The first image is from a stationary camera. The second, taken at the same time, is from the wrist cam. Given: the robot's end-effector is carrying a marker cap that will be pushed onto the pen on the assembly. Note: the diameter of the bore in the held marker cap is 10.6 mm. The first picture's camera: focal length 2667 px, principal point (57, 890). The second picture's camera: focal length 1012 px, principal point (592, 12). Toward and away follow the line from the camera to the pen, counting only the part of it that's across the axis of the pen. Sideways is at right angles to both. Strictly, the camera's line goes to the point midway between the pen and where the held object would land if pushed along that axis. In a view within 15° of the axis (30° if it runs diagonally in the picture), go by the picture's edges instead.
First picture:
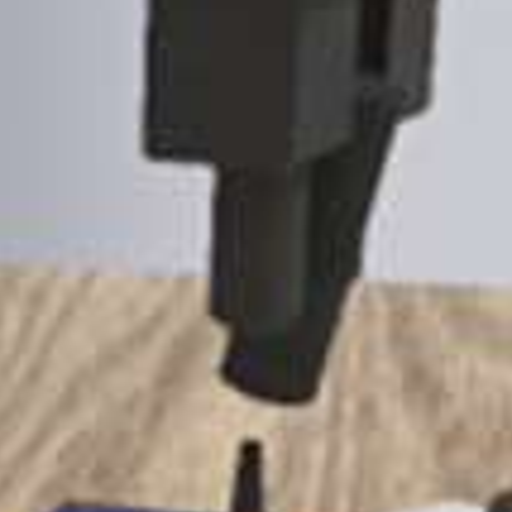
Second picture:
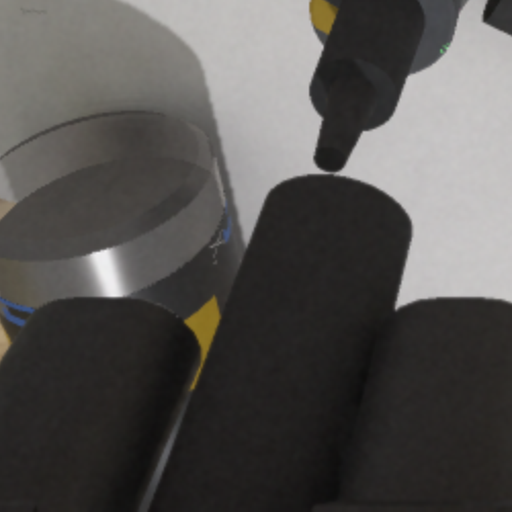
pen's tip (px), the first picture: (250, 441)
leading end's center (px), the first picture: (266, 385)
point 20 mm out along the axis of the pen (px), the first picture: (258, 286)
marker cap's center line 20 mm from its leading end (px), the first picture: (309, 239)
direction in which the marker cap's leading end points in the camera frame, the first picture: [-0.22, 0.82, 0.52]
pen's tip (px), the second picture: (329, 160)
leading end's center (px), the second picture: (339, 217)
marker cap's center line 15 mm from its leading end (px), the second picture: (290, 377)
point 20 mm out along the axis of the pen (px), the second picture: (271, 318)
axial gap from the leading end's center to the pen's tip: 7 mm
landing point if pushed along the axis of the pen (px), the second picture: (355, 169)
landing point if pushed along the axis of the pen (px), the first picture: (264, 438)
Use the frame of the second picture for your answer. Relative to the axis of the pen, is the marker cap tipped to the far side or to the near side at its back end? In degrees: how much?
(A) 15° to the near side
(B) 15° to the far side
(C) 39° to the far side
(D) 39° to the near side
B
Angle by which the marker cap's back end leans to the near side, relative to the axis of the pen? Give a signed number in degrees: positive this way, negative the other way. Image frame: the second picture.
-15
